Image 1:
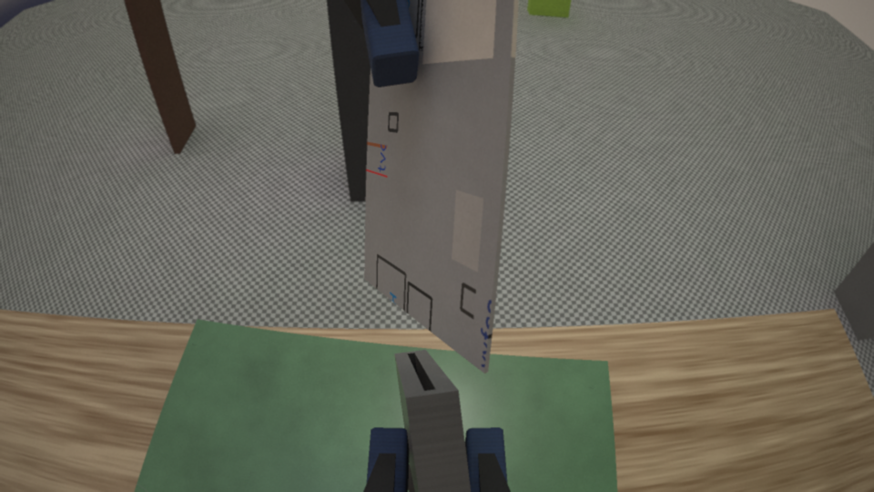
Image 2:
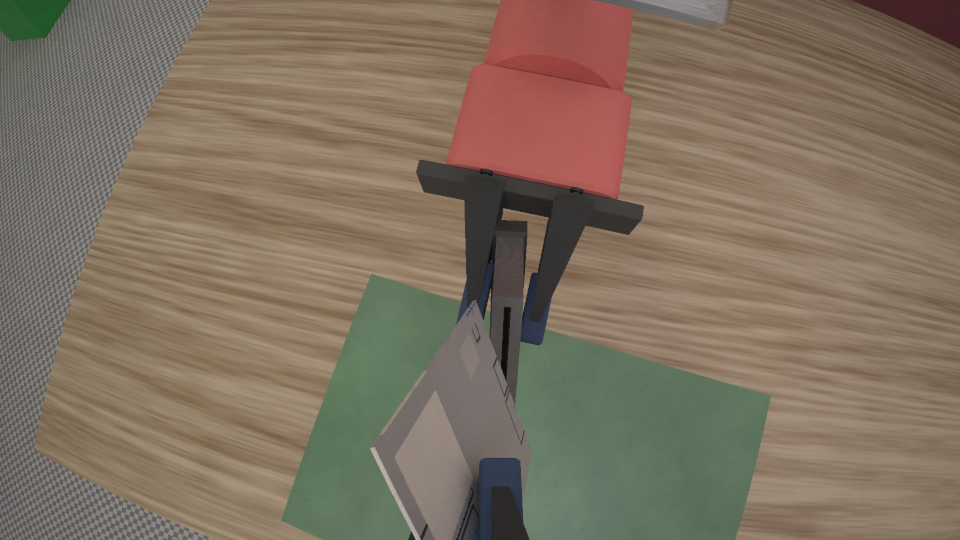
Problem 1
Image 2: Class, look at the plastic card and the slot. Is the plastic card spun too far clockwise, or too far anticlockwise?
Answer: anticlockwise
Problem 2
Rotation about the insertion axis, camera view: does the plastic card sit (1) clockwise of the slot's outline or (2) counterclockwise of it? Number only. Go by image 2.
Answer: 2
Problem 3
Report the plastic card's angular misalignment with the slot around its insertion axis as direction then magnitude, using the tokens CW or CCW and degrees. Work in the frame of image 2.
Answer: CCW 23.5
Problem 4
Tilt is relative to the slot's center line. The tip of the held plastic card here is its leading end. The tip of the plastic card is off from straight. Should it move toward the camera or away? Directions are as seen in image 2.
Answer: toward
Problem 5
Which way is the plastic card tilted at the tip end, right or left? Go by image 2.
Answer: Right
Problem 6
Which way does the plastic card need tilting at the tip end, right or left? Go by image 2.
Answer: Left
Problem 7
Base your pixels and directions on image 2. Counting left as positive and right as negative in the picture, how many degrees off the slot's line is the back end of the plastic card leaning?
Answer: 7.0°
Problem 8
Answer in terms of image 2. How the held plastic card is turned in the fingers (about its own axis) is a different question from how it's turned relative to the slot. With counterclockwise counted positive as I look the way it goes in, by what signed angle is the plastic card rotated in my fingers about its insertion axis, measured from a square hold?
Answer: 21.1°
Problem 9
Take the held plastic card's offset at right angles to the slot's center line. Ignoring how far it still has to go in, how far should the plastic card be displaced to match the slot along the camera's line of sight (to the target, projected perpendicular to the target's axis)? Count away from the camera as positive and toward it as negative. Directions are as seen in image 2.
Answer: +9 mm
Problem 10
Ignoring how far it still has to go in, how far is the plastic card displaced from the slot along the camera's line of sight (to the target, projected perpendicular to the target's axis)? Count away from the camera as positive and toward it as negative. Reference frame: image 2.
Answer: -9 mm
